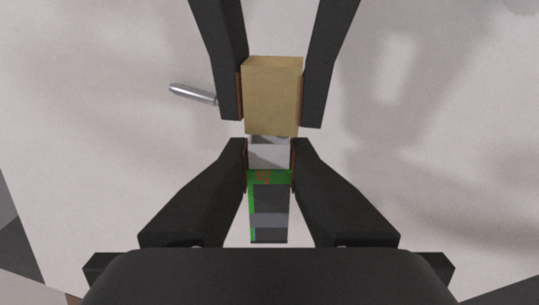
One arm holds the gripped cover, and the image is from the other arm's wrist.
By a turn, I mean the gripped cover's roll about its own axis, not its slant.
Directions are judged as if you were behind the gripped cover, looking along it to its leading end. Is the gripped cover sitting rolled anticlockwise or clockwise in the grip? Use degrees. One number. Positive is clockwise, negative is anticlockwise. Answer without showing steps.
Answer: -4

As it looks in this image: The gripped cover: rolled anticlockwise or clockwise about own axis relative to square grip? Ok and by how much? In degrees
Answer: Anticlockwise, 4 degrees

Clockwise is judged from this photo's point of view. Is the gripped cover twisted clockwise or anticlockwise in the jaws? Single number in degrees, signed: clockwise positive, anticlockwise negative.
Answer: -4
